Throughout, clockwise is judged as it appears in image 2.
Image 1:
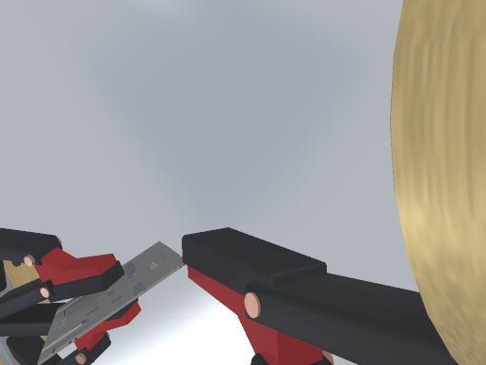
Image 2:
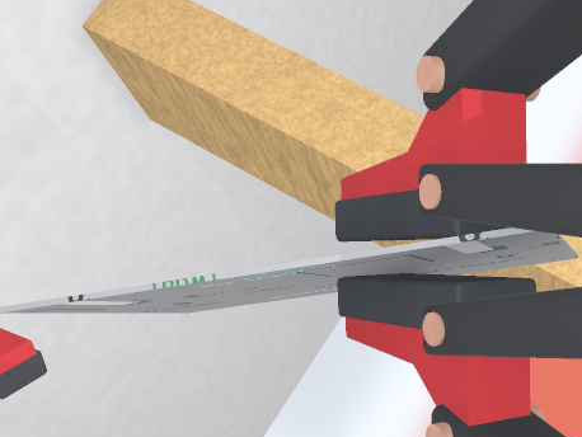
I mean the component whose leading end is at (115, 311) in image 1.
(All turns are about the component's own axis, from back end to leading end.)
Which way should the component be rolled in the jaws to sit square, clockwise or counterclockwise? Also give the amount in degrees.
6° counterclockwise
